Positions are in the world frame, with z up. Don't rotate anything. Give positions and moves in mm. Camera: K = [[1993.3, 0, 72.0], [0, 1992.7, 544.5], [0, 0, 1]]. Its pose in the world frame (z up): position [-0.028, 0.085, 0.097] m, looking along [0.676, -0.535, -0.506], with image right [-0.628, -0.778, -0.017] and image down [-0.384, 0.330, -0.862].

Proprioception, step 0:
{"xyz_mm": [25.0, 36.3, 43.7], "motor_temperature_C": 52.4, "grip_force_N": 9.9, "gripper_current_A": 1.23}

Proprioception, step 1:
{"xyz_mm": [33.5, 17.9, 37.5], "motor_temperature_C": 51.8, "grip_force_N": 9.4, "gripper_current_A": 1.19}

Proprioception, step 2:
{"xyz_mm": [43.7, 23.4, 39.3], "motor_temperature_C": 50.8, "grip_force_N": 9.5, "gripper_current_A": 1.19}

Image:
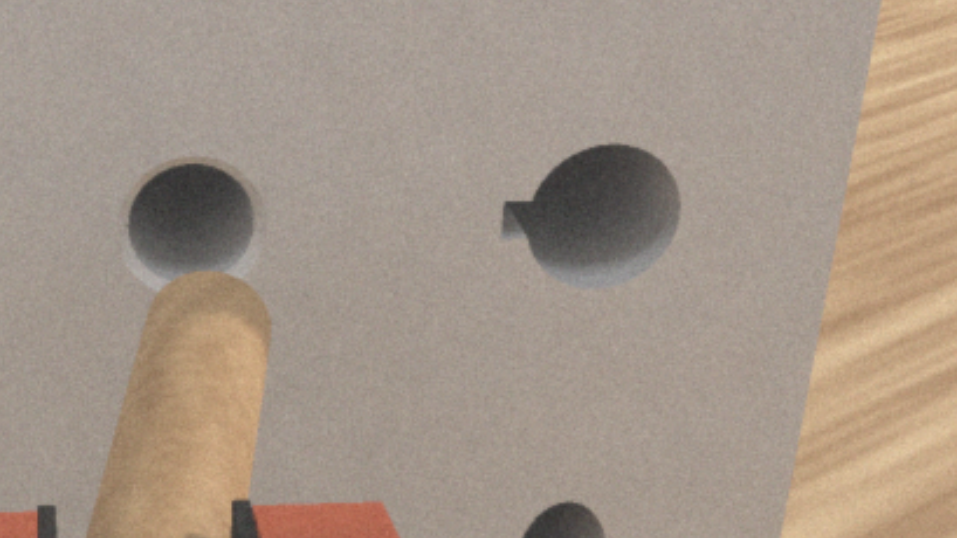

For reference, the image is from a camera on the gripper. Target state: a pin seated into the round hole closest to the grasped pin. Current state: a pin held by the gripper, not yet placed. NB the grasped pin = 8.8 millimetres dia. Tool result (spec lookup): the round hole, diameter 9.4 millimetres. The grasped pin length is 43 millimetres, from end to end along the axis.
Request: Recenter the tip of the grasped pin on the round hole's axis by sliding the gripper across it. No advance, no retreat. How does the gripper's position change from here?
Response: [0.2, 0.3, 3.3]

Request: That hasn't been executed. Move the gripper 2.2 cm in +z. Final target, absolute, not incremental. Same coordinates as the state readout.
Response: [43.7, 23.4, 61.3]
